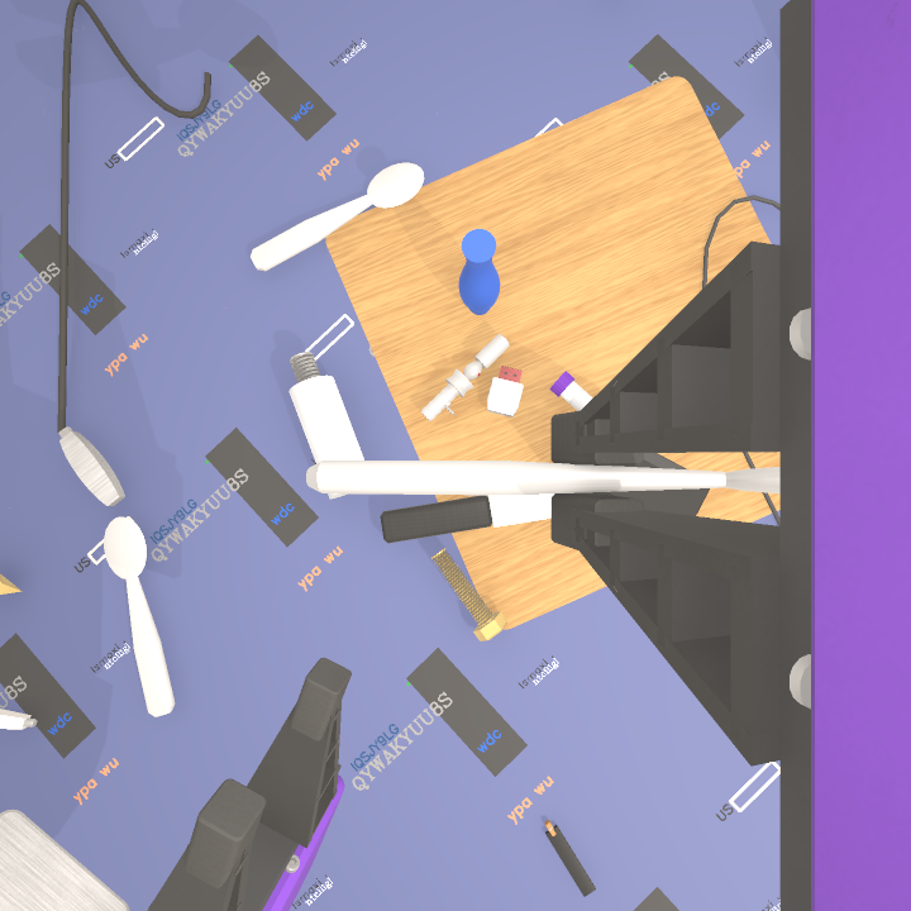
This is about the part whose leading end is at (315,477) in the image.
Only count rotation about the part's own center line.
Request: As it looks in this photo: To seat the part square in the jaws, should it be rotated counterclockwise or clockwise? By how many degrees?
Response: counterclockwise, 4°

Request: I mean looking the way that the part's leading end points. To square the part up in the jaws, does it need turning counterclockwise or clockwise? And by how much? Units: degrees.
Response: counterclockwise, 4°
